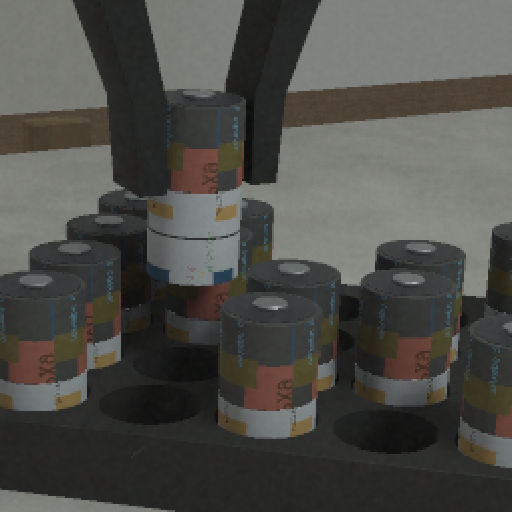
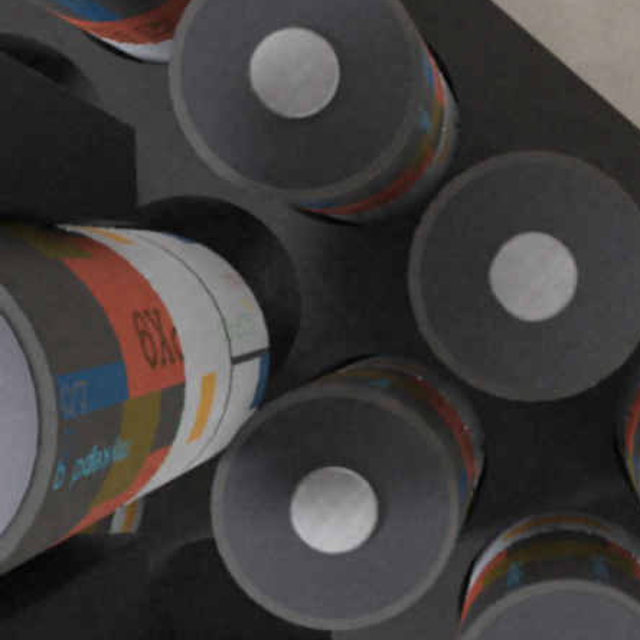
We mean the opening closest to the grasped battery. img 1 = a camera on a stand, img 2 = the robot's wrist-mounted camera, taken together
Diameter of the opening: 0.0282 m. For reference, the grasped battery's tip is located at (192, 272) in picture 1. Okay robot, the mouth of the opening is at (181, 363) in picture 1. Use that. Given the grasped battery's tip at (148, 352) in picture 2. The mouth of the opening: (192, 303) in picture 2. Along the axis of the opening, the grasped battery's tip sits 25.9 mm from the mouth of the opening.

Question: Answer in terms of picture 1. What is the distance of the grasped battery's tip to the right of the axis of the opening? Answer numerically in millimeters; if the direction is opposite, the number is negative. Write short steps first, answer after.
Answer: Tip at (192, 272), opening at (181, 363)
Gap along the axis ≈ 25.9 mm
Pushed straight in, it lands at (190, 357)
Its miss has a component of 9.1 px to the right
Scale that way ≈ 3.45 px/mm
Offset = 9.1 / 3.45 = 2.6 mm
So: 2.6
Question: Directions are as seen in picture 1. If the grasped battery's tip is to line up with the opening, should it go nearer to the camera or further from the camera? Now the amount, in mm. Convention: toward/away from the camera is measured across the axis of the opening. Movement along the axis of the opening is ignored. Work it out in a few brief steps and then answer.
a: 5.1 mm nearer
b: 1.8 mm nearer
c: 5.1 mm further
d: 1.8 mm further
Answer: Picture 1: tip at (192, 272), opening at (181, 363)
Picture 2: tip at (148, 352), opening at (192, 303)
Let g be the gap along the axis, d the offset away from picture 1's camera, and s the offset to the right in picture 1
s ≈ 2.6 mm
In picture 1 it looks 26.0 mm out along the axis: 0.93 g + 0.36 d = 26.0
In picture 2 it looks 4.9 mm out along the axis: 0.3 g - 0.82 d + 0.48 s = 4.9
Solving: g = 26.0 mm, d = 5.1 mm
So: a
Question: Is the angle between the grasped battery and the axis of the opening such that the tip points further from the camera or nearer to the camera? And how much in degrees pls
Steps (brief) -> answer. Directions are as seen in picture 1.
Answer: If it were straight, the grasped battery would be seen about 73° from end-on
It's seen about 72° from end-on
Its rear end leans 73 - 72 = 1° nearer to the camera, so its tip points further from the camera
So: further, 1°
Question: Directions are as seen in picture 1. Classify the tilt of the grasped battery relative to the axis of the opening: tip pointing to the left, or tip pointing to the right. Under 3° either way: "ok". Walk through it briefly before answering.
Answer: Tip at (192, 272)
50 mm back along its center line: (198, 97)
If it were straight, that would be at (194, 96)
The difference has a component of 4.0 px to the right
At about 3.68 px/mm, that's 4.0 / 3.68 = 1.1 mm
Its rear end leans asin(1.1 / 50) = 1° that way, so its tip points to the left
So: ok
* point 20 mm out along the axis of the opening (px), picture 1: (182, 297)
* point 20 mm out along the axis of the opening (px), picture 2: (135, 307)
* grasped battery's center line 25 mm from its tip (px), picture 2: (38, 377)
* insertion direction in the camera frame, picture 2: [-0.02, -0.05, 1.00]
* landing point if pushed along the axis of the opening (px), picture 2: (219, 339)
